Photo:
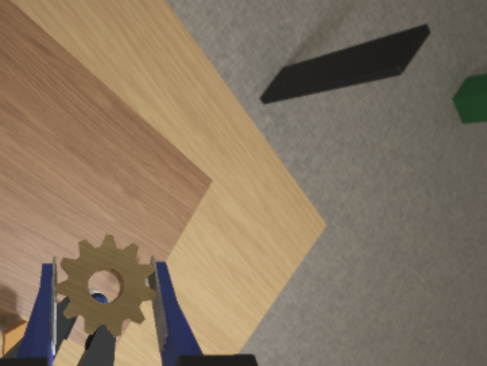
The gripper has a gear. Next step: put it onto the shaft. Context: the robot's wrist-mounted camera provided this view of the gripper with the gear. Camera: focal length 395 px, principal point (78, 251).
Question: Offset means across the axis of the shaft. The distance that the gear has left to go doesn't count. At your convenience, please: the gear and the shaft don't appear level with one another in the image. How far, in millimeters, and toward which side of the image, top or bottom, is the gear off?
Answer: Toward the top, 5 mm

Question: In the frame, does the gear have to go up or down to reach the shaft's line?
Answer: It has to go down in the frame.
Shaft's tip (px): (98, 303)
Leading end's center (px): (103, 287)
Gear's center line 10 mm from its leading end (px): (105, 285)
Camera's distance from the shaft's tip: 14.7 cm
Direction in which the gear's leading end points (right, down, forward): [0.00, 0.14, 0.99]

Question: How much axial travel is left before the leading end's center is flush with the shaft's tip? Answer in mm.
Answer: Can't tell exactly from nearly end-on: probably 20 to 35 mm. A side view would settle it.
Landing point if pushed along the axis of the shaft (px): (97, 289)
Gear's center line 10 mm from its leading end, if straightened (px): (106, 285)
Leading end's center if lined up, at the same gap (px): (104, 303)
